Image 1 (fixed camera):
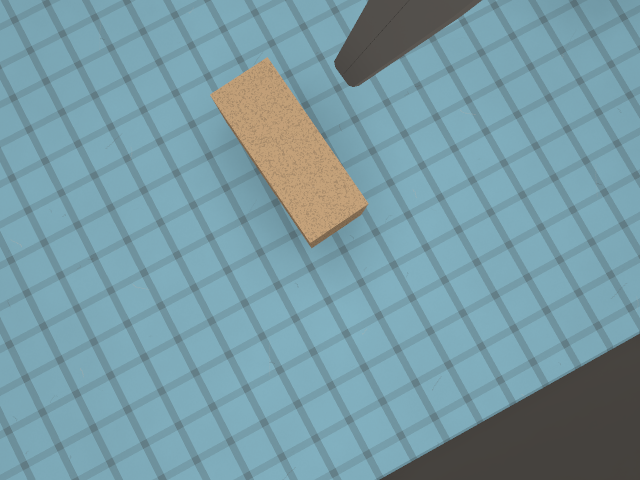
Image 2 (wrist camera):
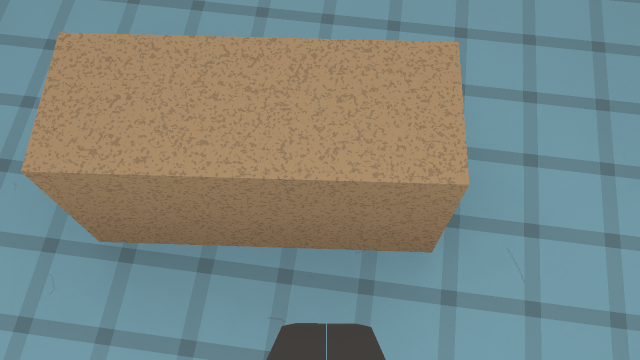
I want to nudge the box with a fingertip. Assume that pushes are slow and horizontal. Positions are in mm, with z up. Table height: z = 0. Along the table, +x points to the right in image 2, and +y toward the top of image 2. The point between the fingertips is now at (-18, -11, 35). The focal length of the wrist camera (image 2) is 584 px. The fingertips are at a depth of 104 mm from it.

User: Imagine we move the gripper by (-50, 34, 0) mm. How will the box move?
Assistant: It slides, and turns clockwise by about 10° (seen from above).

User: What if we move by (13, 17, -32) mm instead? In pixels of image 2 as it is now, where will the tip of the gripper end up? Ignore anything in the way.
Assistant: (380, 283)

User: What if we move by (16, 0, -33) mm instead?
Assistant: (393, 358)

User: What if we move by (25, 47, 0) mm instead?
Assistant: (442, 108)

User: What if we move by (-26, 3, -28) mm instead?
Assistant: (209, 343)
